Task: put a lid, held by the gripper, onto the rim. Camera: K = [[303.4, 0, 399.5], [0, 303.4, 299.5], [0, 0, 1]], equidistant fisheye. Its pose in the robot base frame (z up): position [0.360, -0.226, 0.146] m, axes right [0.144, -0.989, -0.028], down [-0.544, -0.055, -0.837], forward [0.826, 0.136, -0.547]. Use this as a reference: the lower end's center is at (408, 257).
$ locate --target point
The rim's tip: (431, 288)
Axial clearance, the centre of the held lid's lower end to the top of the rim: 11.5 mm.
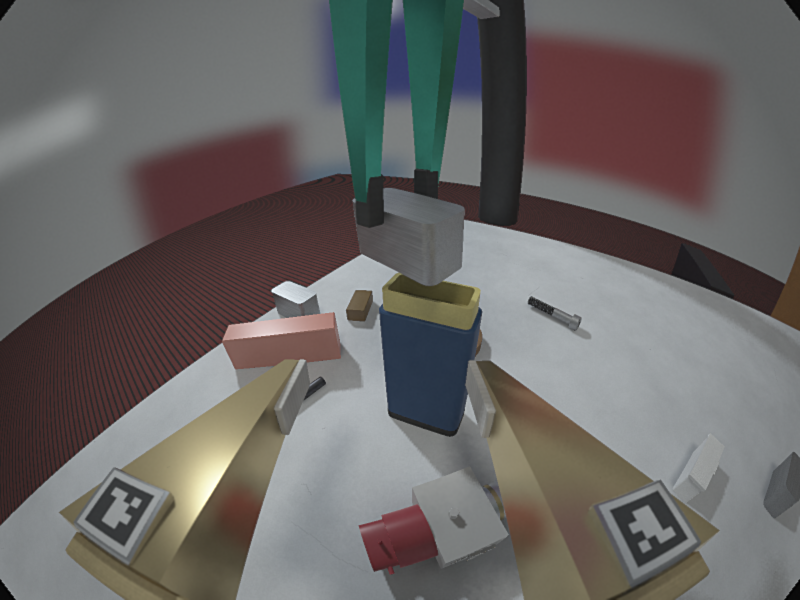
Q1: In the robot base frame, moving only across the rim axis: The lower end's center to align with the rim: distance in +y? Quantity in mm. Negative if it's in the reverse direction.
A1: -10
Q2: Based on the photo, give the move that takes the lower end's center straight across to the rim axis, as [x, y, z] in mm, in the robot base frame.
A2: [-3.5, -9.6, 0.0]
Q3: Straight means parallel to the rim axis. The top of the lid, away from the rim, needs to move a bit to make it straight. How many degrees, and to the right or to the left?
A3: 2° to the right
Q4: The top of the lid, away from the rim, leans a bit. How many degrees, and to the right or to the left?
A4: 2° to the left
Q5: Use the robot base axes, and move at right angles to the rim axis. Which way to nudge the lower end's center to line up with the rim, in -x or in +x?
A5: -x
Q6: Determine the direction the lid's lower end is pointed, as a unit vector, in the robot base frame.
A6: [0.09, -0.03, -1.00]
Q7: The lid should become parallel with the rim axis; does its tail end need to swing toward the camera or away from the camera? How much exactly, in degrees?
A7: away, 5 deg
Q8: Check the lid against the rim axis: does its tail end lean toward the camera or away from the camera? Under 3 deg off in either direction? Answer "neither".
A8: toward
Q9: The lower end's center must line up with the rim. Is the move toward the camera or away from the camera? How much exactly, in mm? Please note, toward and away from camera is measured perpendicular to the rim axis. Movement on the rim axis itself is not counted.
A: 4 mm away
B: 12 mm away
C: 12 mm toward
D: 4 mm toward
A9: D
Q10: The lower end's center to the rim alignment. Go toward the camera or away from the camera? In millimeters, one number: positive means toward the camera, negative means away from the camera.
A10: +4
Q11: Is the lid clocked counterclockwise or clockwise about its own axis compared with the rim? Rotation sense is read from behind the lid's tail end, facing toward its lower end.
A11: clockwise
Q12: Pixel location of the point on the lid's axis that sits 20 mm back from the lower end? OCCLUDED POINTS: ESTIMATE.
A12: (405, 209)
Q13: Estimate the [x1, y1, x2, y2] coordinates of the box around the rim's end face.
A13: [379, 271, 481, 310]
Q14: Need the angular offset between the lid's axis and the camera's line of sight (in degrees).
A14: 60 deg
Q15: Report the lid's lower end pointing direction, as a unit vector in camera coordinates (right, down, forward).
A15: [0.07, 0.79, 0.61]
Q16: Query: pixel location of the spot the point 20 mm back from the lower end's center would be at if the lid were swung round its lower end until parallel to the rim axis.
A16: (407, 208)
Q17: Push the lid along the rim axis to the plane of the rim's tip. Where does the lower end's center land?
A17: (408, 283)
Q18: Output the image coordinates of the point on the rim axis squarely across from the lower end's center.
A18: (432, 262)
